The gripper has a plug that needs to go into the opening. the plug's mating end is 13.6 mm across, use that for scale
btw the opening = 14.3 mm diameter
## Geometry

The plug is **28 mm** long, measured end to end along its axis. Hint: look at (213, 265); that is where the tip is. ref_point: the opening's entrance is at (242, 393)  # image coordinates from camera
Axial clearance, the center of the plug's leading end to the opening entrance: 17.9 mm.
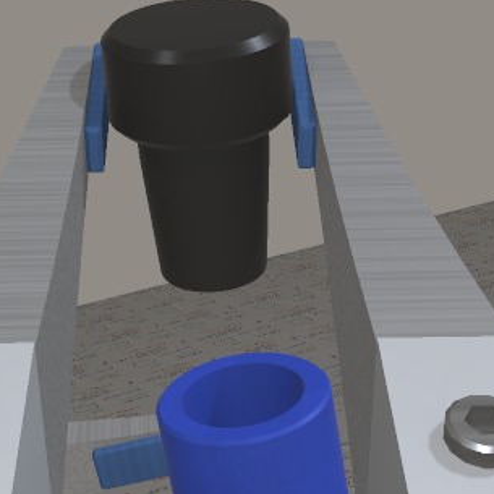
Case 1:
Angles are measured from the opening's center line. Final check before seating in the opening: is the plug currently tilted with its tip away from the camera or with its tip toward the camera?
It is tilted with its tip 5.5° away from the camera.
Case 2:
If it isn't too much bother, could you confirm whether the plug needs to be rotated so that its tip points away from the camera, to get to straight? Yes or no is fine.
No
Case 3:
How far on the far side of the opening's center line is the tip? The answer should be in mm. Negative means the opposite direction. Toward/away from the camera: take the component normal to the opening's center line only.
-4
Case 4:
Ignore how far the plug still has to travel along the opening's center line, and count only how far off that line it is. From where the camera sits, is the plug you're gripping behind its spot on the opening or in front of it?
In front
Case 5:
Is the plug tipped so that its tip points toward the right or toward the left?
Its tip points toward the left.
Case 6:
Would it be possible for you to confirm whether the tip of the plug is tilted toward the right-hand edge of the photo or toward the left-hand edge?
It is tilted toward the left-hand edge.
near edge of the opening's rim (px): (248, 425)
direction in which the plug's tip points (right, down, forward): [0.09, 0.93, 0.37]
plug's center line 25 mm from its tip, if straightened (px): (172, 44)
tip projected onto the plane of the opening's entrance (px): (240, 411)
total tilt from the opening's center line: 7.5°
